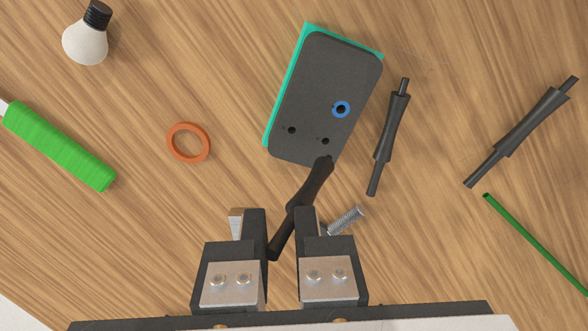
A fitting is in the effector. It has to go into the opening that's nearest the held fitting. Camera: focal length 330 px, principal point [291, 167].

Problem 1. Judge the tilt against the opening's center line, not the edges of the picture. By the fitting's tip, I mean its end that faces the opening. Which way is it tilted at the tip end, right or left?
right
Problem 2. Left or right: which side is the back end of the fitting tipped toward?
Left
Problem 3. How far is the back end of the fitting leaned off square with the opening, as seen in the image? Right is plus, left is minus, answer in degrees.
-22°
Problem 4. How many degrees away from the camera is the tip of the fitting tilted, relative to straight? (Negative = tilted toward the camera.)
8°
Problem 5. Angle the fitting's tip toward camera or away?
toward
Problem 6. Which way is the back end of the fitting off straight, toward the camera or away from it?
Toward the camera, by 8°.
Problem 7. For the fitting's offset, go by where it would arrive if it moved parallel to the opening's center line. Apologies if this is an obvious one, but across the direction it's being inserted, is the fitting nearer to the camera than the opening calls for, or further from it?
further
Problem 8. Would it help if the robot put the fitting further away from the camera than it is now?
No
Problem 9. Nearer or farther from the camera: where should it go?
nearer
